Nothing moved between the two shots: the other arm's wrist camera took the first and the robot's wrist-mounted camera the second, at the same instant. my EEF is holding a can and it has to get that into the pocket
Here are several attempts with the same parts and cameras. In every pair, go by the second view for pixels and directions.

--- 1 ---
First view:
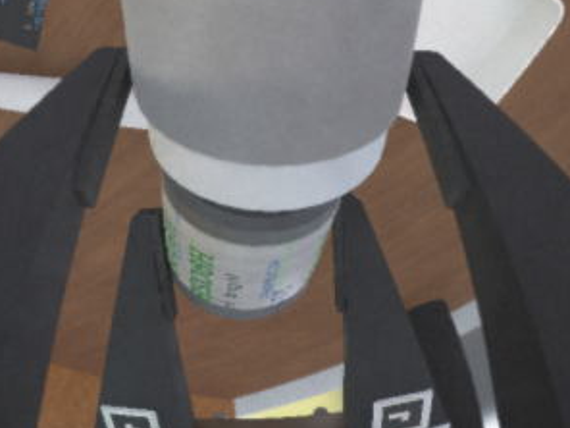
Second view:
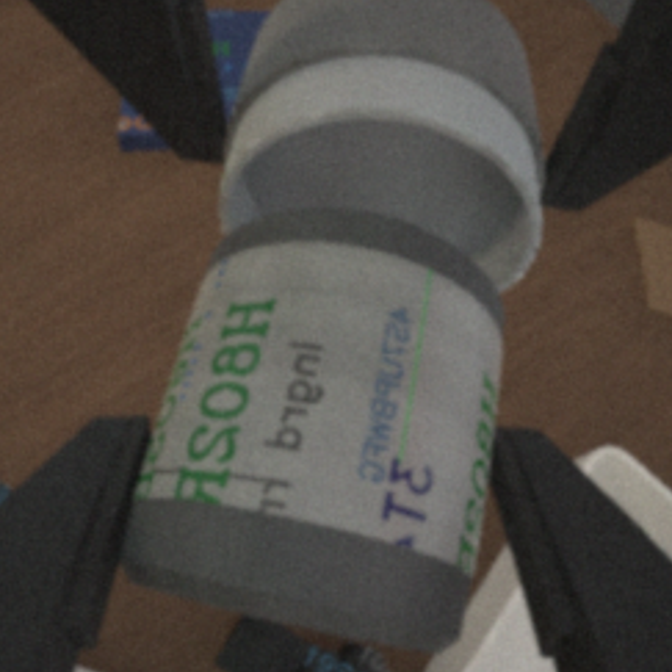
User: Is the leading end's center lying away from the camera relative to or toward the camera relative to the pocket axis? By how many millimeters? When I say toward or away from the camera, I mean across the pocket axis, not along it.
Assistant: 2.4 mm away
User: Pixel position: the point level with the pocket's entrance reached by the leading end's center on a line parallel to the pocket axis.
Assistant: (362, 243)

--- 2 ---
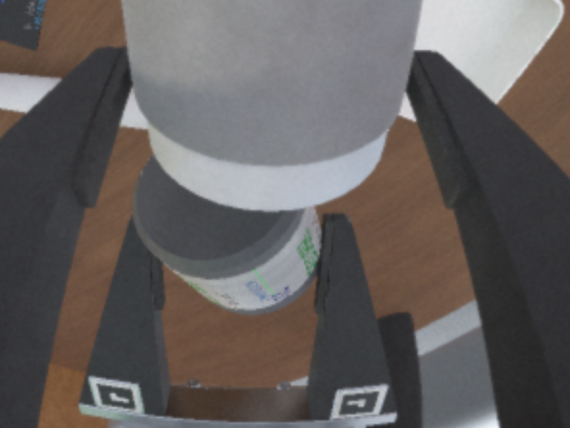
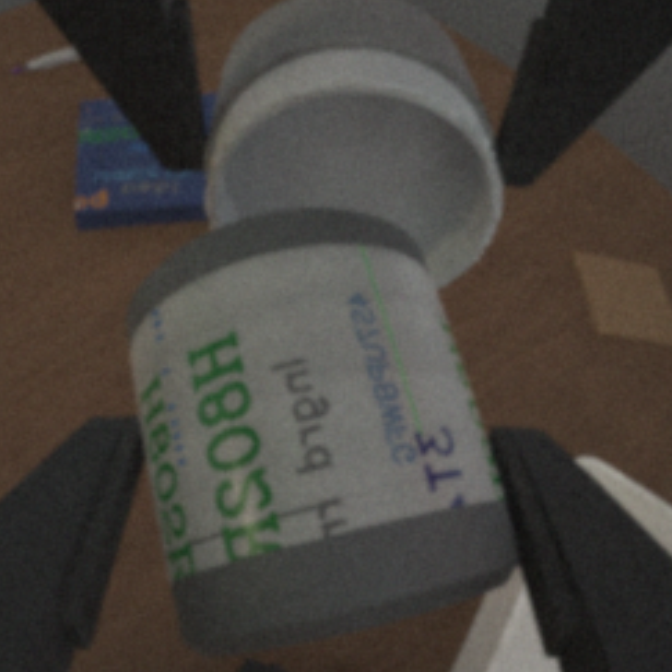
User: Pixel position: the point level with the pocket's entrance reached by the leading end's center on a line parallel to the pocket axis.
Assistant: (278, 211)
